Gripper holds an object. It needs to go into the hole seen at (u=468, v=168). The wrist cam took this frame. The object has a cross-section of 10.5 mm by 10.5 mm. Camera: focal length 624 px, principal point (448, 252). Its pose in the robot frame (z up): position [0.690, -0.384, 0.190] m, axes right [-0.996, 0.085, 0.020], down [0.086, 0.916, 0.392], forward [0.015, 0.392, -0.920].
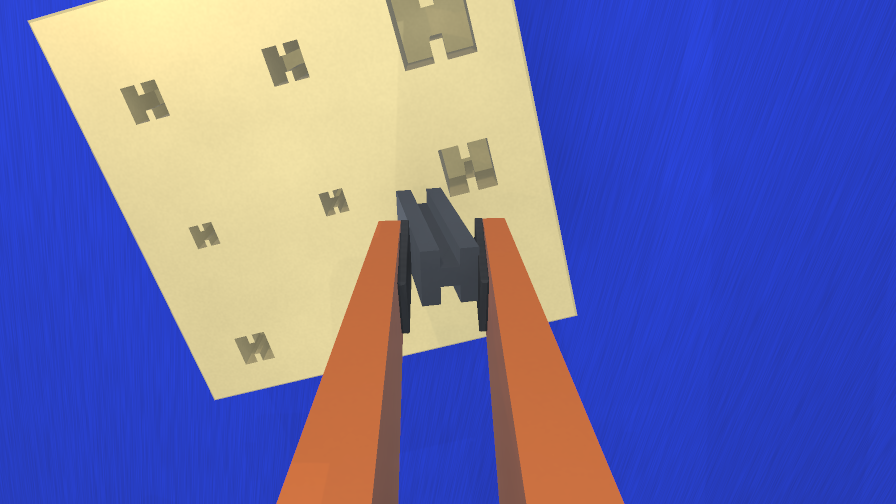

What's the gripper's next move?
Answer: Swing the object's rear end 9.4° to the left, pivoting on its tip. Turn it 13.4° anticlockwise, as seen from its rear end. Move the object 0.012 m to the right and 0.008 m toward the viewer. Then push it straight in.
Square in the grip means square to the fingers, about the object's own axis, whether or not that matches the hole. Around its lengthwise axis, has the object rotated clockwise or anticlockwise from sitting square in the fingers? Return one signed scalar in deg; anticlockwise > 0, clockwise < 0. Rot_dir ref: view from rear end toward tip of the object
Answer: 0.1
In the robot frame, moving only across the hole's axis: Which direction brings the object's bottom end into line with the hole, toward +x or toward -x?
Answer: -x
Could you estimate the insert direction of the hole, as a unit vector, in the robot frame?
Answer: [0.00, 0.00, -1.00]
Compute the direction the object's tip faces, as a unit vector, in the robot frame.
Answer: [0.16, 0.02, -0.99]
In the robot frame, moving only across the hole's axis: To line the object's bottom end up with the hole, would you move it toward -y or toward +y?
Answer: -y
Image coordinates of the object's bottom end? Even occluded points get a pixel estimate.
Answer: (419, 210)
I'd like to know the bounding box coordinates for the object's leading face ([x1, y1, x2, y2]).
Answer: [396, 187, 441, 233]
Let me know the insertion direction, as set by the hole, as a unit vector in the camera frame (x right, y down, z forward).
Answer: [-0.02, -0.39, 0.92]
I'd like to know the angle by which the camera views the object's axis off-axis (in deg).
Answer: 19.1°
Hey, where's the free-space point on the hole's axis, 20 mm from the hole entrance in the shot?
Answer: (473, 193)
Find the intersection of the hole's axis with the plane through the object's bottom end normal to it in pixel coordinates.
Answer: (469, 175)
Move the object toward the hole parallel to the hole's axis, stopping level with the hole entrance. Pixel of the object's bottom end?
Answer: (419, 202)
